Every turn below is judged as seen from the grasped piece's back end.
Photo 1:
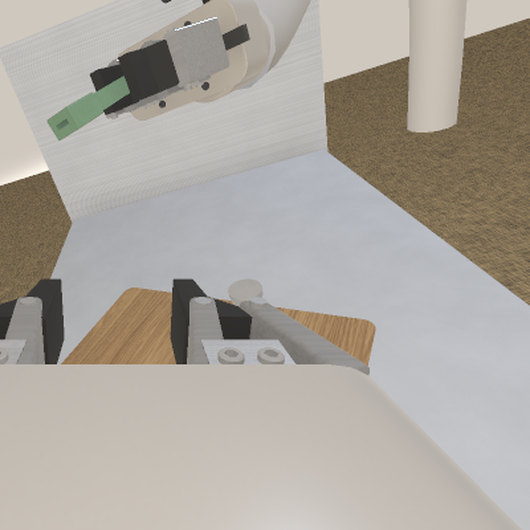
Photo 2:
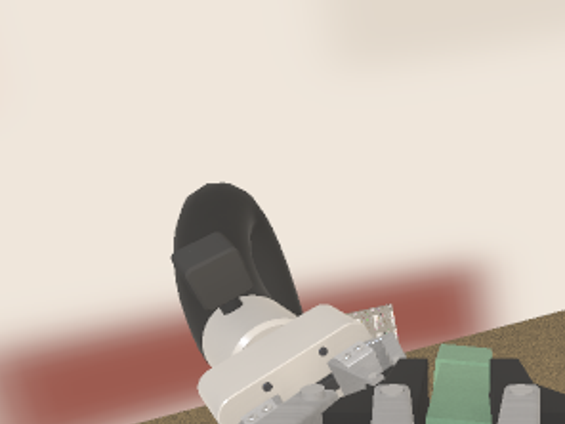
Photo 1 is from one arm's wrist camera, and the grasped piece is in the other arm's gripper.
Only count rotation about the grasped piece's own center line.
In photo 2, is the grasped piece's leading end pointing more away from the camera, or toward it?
away
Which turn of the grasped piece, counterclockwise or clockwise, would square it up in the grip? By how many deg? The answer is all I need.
counterclockwise, 5°
